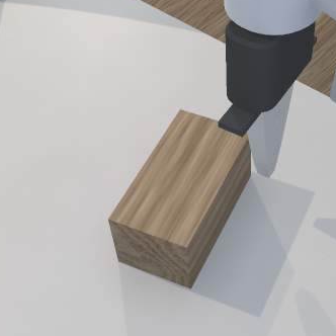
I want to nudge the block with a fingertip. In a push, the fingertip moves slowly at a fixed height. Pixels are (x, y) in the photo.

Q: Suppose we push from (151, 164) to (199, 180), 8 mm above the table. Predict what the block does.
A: It slides, and turns clockwise by about 25° (seen from above).
